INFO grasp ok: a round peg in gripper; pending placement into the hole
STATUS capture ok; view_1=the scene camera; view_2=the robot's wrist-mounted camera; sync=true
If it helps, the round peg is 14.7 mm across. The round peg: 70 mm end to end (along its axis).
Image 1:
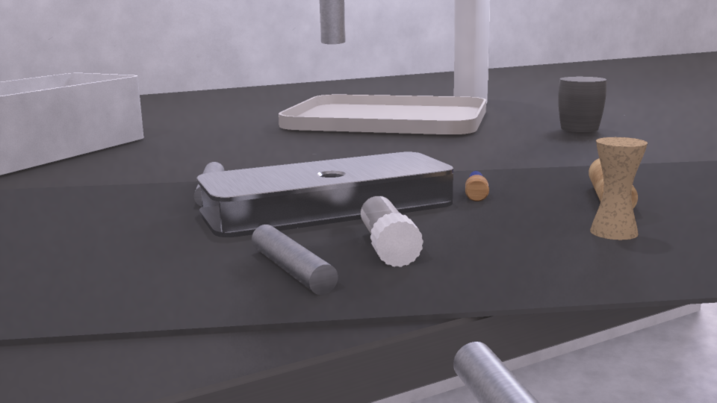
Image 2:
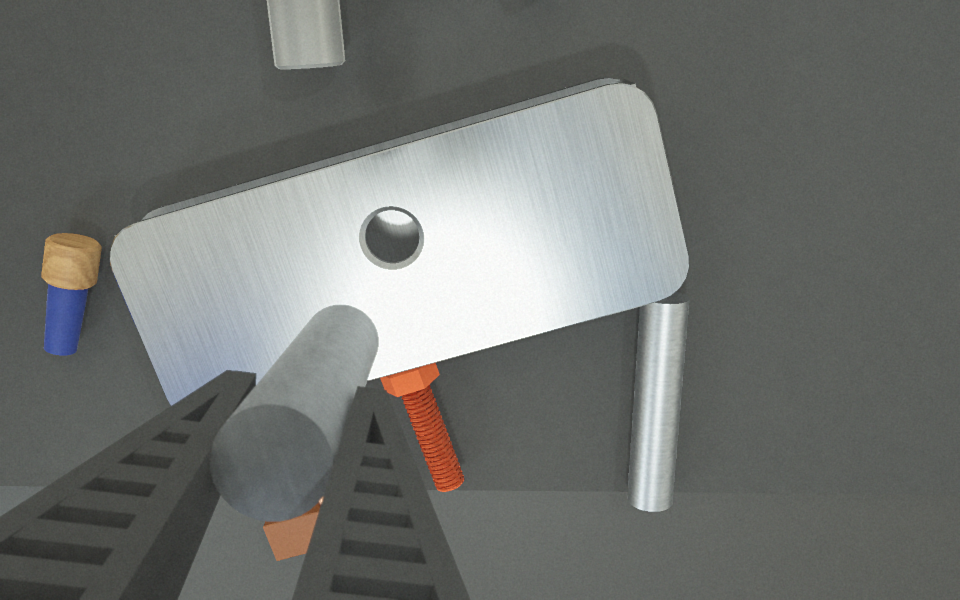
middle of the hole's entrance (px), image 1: [331, 174]
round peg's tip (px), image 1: [333, 41]
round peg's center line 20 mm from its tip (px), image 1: [332, 7]
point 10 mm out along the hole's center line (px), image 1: [331, 158]
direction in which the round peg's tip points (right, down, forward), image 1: [0.02, 0.92, 0.40]
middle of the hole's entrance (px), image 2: [391, 238]
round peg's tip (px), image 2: [341, 341]
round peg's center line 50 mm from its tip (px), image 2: [298, 415]
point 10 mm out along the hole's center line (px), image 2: [388, 247]
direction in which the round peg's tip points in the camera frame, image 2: [-0.03, -0.17, 0.99]
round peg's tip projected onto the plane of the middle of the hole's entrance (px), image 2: [380, 241]
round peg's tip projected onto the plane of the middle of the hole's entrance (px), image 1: [336, 173]
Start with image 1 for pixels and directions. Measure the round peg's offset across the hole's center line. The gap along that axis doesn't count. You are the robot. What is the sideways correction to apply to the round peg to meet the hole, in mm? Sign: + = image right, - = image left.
-3.1 mm
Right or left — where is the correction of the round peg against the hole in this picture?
Left
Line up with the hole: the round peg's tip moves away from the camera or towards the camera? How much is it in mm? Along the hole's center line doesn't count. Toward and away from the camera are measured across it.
towards, 1.2 mm
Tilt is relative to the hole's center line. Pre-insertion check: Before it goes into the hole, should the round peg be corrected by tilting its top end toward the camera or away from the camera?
Its top end should be tilted 8° away from the camera.
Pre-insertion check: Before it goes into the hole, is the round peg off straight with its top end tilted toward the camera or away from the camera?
Its top end is tilted 8° toward the camera.
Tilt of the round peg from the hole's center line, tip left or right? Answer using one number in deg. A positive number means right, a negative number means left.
0
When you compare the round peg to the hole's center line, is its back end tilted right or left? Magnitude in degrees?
0°
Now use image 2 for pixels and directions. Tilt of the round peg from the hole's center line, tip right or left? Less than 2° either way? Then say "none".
none
